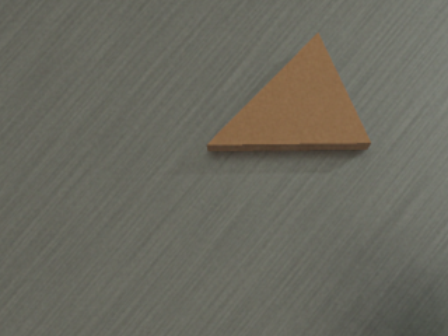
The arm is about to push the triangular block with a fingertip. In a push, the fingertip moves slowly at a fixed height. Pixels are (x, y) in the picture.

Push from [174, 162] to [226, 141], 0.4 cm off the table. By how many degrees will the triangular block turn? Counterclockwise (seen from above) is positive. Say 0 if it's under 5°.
0
